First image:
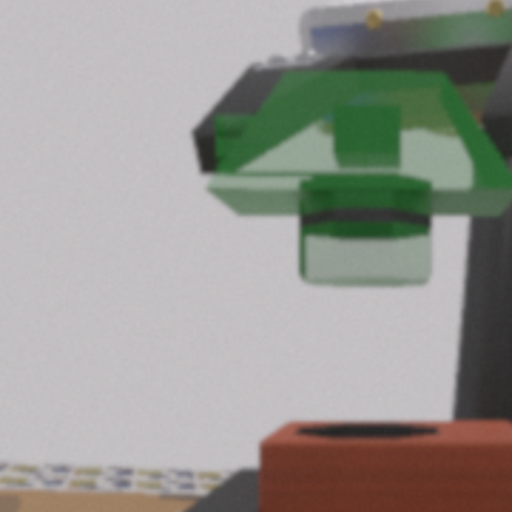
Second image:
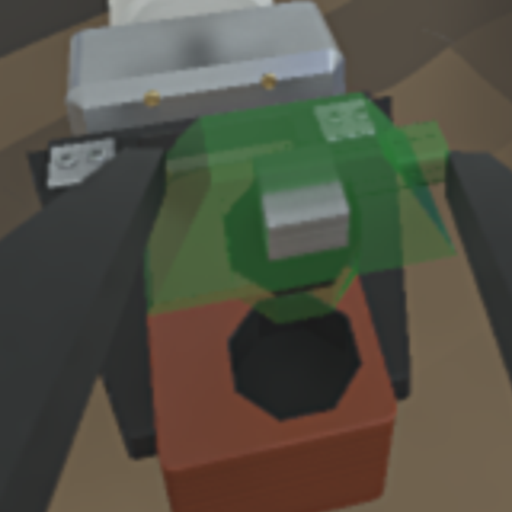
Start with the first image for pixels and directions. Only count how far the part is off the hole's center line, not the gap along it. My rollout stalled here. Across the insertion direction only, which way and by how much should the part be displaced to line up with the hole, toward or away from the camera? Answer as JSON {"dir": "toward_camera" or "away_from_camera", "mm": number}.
{"dir": "away_from_camera", "mm": 2.3}

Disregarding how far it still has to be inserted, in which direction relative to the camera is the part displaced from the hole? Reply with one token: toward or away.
toward
